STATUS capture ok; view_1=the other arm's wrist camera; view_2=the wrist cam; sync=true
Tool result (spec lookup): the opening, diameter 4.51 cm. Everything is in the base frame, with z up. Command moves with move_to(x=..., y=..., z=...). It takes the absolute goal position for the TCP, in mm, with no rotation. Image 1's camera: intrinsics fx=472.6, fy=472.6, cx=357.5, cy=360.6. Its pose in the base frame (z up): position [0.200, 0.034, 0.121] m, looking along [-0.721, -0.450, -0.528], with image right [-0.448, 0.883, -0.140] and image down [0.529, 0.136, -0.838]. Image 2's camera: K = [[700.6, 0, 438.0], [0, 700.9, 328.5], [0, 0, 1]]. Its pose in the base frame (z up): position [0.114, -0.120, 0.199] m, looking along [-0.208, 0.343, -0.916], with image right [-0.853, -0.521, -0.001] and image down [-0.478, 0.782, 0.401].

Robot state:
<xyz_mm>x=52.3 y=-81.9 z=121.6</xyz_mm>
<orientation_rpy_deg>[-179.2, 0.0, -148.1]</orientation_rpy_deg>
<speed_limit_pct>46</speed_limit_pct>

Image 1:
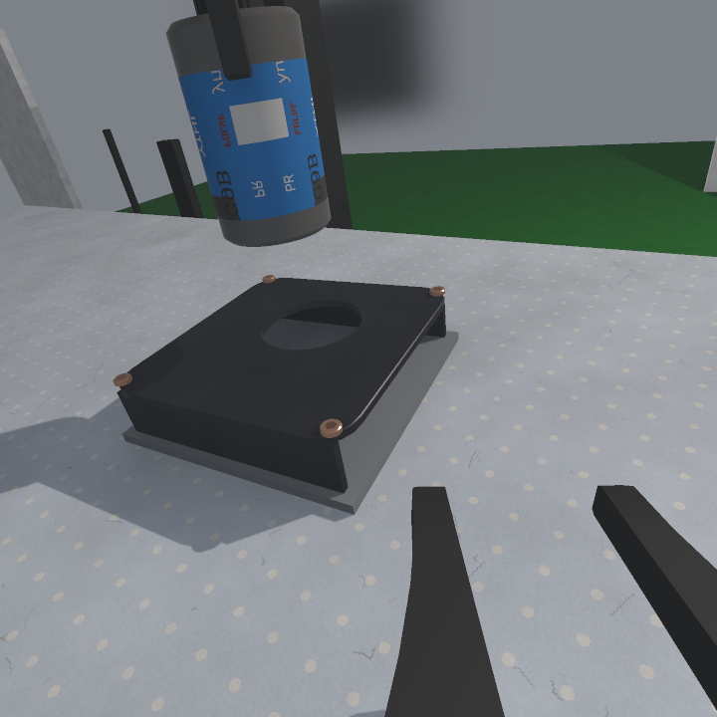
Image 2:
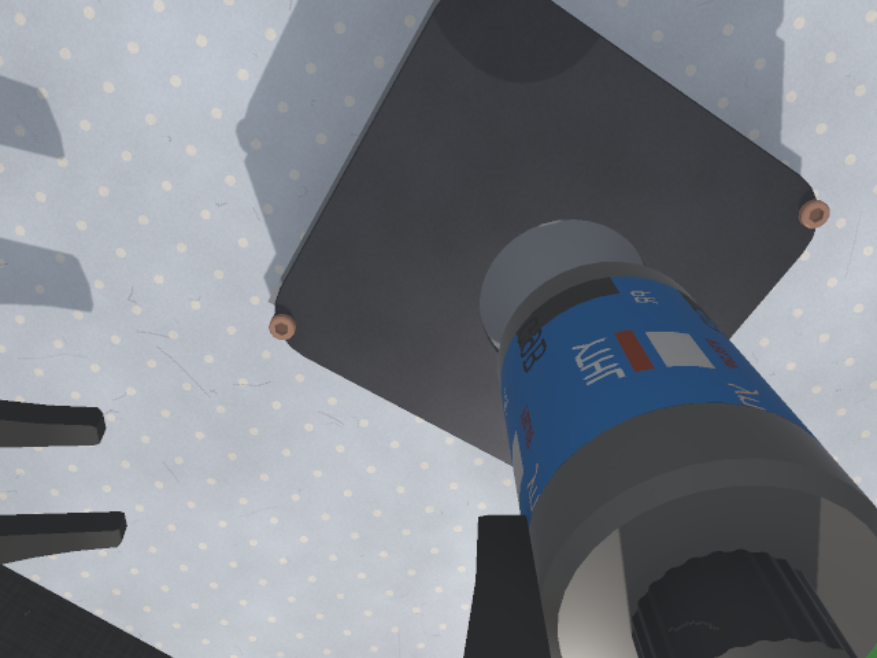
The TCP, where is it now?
x=52.3 y=-81.9 z=121.6

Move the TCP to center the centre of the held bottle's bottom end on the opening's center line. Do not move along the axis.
move_to(x=49.5, y=-77.7, z=121.6)
